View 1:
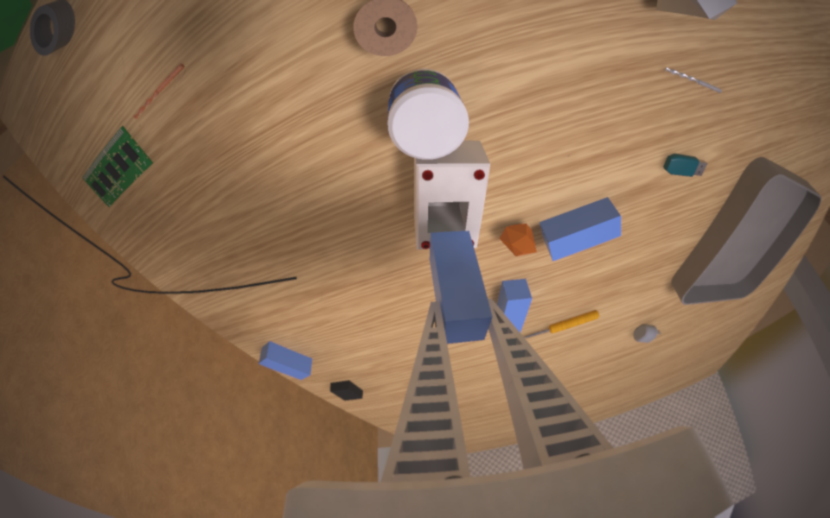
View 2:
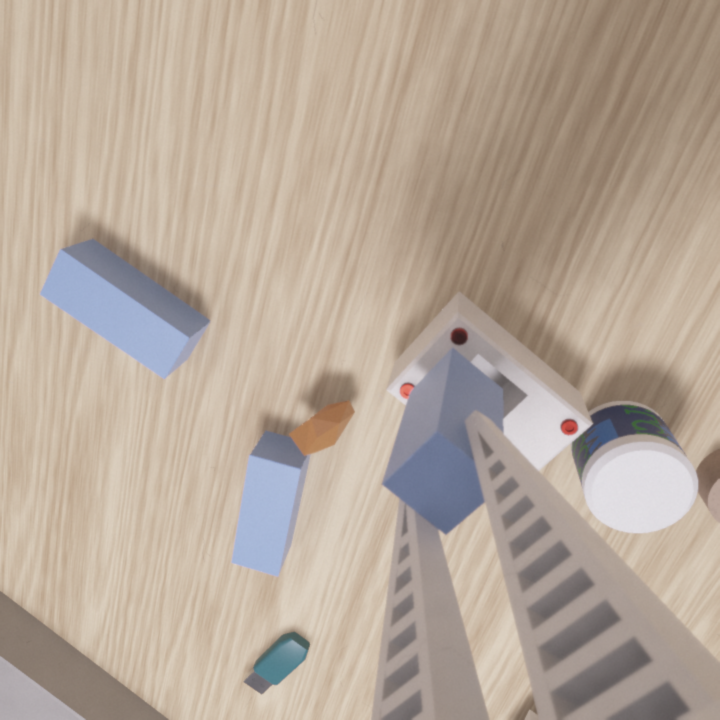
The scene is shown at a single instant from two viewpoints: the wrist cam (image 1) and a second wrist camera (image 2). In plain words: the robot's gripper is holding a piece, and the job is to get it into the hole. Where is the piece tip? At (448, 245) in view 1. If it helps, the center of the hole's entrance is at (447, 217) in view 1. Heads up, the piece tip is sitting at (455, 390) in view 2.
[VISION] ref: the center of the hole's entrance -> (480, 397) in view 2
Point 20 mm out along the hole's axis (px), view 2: (481, 424)
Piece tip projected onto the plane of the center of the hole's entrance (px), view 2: (456, 377)
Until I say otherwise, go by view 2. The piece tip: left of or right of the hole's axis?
Left
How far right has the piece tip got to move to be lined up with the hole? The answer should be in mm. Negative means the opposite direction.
8.1
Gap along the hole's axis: 10.5 mm
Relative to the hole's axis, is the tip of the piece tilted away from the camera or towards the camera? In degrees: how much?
Towards, 1°
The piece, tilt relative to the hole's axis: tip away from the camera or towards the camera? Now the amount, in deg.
Towards, 1°
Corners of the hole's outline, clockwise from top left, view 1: (428, 202), (469, 201), (465, 231), (427, 233)
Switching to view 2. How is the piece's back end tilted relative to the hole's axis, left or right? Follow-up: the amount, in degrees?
Left, 2°
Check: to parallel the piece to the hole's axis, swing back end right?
Yes
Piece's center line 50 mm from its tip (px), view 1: (464, 322)
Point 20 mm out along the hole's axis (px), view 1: (452, 242)
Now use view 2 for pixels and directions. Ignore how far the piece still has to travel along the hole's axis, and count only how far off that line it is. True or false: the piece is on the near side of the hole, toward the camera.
True
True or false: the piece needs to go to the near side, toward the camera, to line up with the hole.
False
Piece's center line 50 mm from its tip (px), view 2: (443, 474)
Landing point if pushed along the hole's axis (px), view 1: (446, 232)
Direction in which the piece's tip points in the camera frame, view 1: [-0.09, -0.74, 0.67]
